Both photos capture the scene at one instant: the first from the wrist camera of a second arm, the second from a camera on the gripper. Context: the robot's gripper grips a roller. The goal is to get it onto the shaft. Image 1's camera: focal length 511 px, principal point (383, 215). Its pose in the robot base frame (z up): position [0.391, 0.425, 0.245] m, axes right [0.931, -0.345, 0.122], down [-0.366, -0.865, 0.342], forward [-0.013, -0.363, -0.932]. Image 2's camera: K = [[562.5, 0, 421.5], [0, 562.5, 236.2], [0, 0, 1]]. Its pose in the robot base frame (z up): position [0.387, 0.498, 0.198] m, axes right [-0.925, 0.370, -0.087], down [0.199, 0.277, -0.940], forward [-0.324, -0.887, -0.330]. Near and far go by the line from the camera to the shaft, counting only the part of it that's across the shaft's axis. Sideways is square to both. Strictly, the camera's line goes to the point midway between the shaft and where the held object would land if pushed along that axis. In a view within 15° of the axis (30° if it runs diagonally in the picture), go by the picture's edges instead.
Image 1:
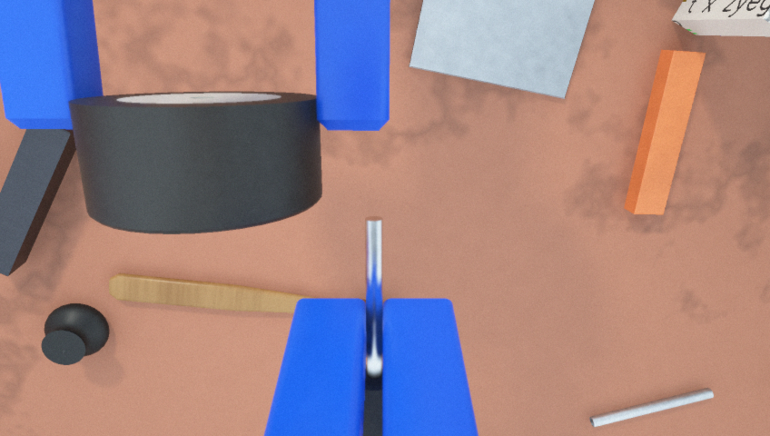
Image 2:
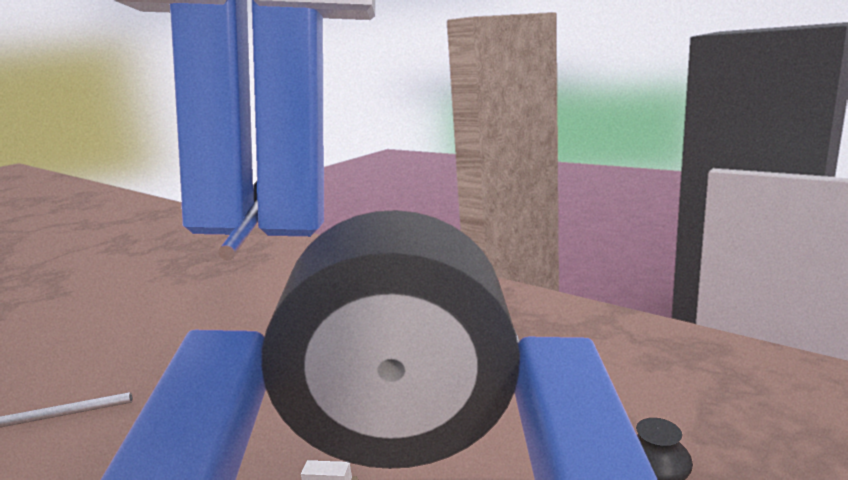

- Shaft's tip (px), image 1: (373, 218)
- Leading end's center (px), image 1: (212, 200)
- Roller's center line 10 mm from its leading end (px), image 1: (207, 148)
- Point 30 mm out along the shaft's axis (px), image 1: (372, 32)
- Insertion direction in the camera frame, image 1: [0.00, 0.96, 0.29]
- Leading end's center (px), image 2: (394, 310)
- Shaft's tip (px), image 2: (226, 253)
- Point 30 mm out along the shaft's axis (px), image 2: (161, 344)
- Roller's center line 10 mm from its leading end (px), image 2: (392, 338)
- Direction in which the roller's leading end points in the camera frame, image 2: [-0.02, -0.39, 0.92]
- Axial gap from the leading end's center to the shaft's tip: 0.2 mm
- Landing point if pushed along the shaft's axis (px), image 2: (394, 309)
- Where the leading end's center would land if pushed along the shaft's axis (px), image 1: (212, 201)
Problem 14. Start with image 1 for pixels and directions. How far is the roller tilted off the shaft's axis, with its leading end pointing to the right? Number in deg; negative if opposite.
0
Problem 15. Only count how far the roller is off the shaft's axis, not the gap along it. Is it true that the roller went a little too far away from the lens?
Yes
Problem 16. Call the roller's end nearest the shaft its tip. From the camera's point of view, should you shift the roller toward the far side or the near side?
The near side
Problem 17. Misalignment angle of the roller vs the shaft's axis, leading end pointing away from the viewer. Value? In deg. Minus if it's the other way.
0
